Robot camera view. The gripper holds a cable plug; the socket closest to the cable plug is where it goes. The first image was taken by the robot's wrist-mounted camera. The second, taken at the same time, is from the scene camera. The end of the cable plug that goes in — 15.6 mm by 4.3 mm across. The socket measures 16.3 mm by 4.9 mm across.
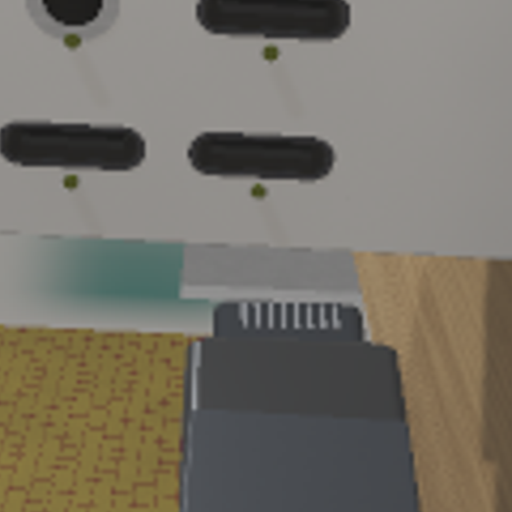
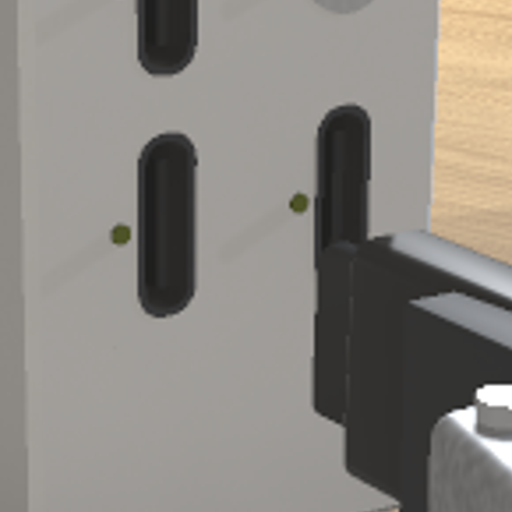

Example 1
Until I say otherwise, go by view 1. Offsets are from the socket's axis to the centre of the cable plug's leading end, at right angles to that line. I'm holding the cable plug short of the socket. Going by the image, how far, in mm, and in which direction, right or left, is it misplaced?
2.8 mm, right
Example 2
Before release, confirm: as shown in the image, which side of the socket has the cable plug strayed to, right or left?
Right
